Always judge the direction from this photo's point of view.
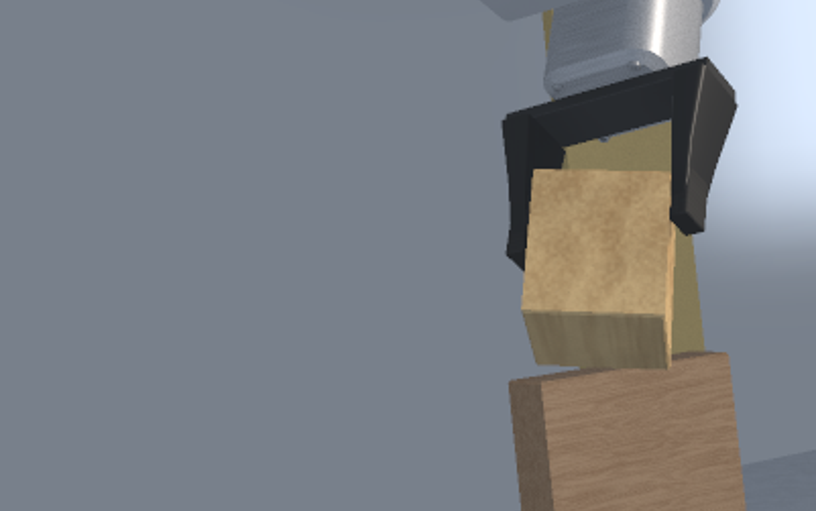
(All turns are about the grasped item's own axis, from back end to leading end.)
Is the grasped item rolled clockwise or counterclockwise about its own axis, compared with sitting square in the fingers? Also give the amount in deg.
Clockwise, 27 degrees
